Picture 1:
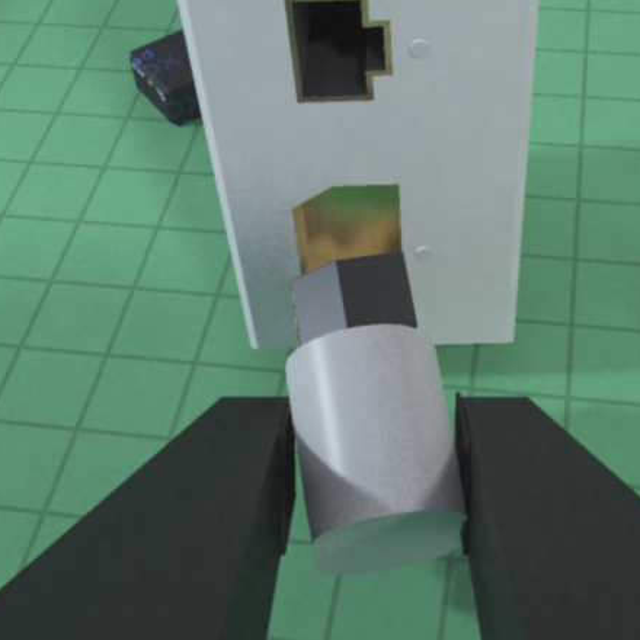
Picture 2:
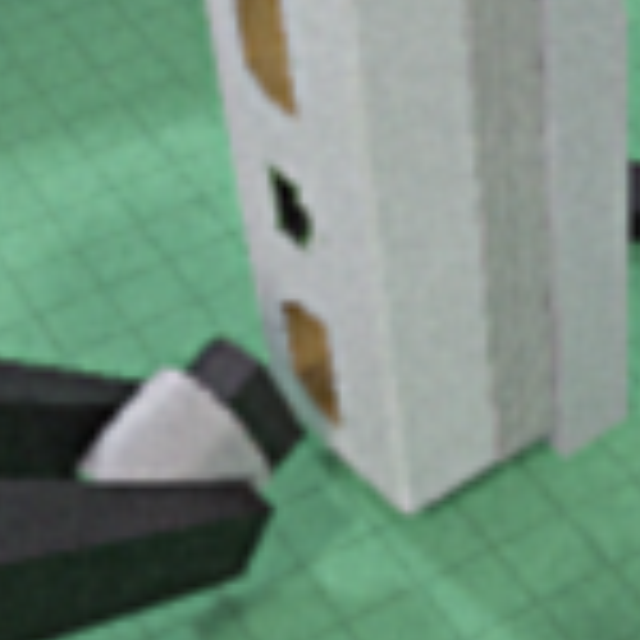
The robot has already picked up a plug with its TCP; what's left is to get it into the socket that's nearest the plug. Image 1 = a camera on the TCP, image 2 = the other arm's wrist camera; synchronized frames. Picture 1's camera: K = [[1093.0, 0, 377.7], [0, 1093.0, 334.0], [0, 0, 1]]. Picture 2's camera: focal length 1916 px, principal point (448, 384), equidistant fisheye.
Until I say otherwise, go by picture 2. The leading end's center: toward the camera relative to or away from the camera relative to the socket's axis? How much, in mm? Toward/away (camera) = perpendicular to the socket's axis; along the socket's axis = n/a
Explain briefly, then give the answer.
Picture 2: leading end at (258, 379), socket at (311, 359)
Picture 1: leading end at (346, 301), socket at (350, 254)
Let g be the gap along the axis, d the offset away from picture 2's camera, and s the offset downward in picture 2
s ≈ -1.5 mm
In picture 2 it looks 8.8 mm out along the axis: 0.93 g + 0.37 d = 8.8
In picture 1 it looks -0.2 mm across the axis (right is positive): -0.62 d + 0.79 s = -0.2
Solving: g = 10.1 mm, d = -1.6 mm
=> toward, 1.6 mm

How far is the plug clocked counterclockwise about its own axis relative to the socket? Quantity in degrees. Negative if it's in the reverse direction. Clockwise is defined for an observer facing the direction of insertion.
-3

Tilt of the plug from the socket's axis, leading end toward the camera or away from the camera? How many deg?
toward, 7°
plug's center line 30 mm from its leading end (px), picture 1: (388, 543)
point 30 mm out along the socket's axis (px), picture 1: (343, 447)
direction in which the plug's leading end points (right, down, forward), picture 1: [-0.16, -0.91, 0.39]
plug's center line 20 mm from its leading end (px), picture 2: (176, 474)
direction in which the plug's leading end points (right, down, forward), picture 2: [0.61, -0.74, 0.28]
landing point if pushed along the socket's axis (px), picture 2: (309, 349)
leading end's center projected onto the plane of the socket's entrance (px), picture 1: (348, 242)
